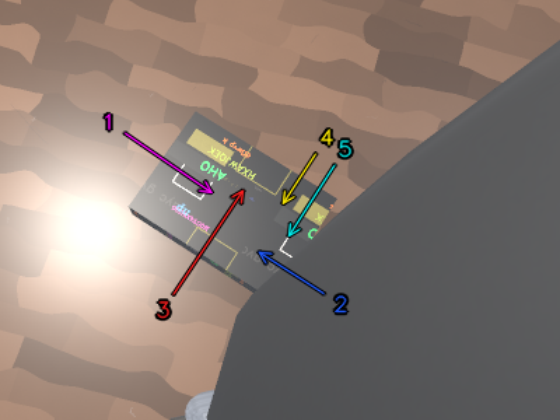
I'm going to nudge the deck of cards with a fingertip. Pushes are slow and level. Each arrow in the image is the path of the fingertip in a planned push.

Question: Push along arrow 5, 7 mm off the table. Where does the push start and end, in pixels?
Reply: From (334, 165) to (289, 235)

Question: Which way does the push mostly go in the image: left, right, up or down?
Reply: down

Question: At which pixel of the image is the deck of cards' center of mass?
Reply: (232, 206)

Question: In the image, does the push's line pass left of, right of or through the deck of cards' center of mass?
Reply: Right of it

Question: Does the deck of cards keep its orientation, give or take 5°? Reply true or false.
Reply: false
